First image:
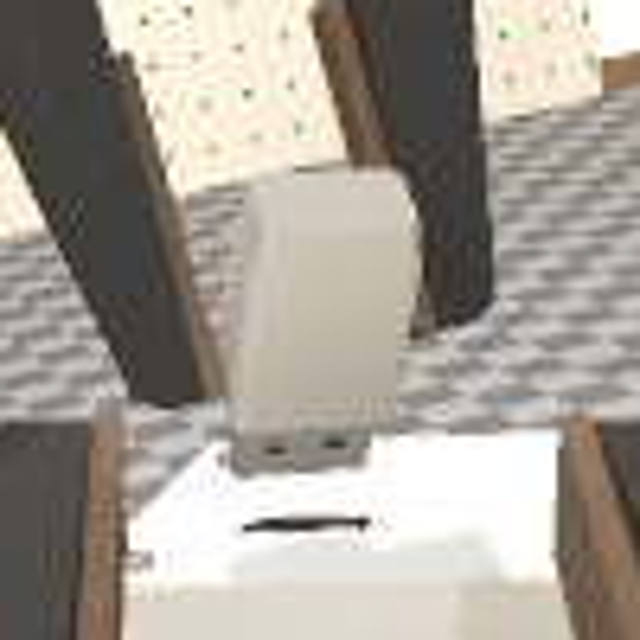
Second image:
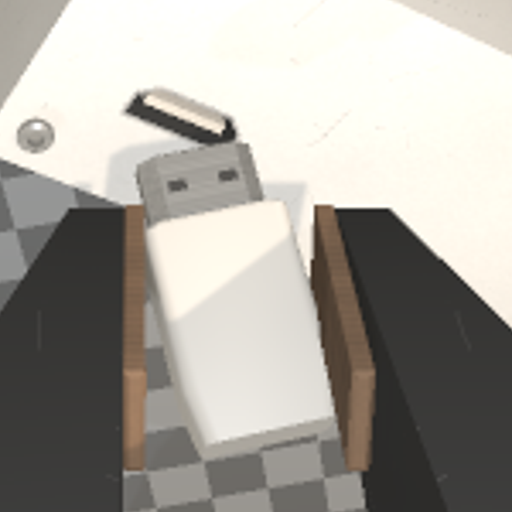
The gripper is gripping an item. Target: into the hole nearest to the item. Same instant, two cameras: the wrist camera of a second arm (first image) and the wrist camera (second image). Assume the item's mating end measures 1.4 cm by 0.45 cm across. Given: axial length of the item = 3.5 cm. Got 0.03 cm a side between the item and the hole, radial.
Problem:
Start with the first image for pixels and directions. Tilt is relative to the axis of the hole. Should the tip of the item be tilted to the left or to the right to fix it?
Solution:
The tip should be tilted to the right.
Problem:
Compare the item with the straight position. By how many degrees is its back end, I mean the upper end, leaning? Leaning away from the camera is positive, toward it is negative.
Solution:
-28°
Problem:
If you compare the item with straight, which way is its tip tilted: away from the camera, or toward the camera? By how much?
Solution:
Away from the camera, 28 degrees
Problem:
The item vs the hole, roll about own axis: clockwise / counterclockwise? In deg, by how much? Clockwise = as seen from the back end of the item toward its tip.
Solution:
31° counterclockwise
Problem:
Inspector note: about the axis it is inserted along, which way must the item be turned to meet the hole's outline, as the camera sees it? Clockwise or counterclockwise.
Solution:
clockwise
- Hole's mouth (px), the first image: (305, 525)
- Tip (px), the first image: (295, 460)
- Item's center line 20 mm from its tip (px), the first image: (316, 316)
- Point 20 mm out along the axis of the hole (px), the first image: (274, 342)
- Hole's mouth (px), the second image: (185, 118)
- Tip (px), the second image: (192, 154)
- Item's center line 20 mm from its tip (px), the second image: (234, 312)
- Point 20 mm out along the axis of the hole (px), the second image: (204, 226)
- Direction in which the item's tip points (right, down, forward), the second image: [-0.23, -0.89, 0.40]
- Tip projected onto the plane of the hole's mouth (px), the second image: (186, 118)
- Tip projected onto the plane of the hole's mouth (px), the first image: (306, 525)
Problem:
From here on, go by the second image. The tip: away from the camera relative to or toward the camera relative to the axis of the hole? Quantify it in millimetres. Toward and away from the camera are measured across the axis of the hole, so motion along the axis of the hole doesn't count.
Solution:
0.0 mm
